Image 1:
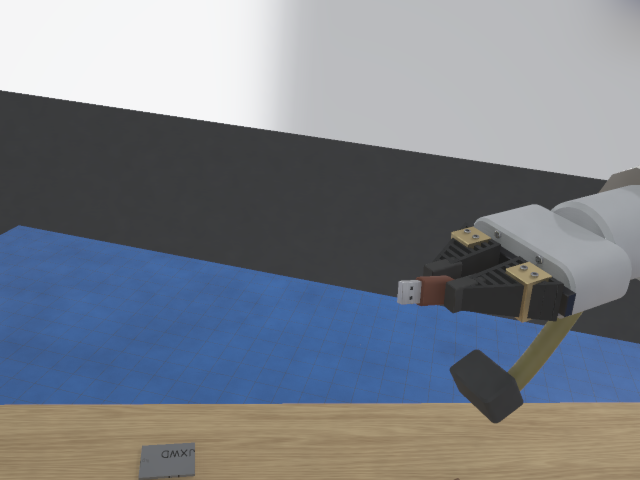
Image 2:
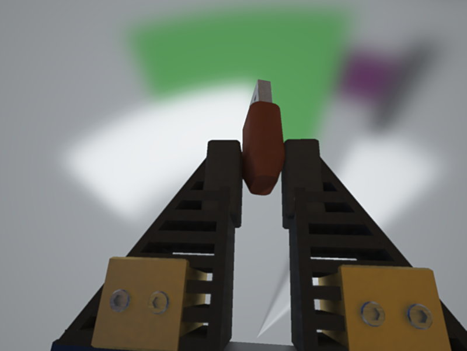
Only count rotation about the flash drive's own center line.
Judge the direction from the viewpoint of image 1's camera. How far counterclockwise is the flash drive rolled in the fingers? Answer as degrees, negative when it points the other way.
15.6

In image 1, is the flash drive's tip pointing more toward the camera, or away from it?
Toward

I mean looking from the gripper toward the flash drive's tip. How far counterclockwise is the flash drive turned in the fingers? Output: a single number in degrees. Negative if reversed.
-15.6

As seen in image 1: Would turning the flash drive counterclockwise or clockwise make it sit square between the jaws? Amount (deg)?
Clockwise, 15.6°
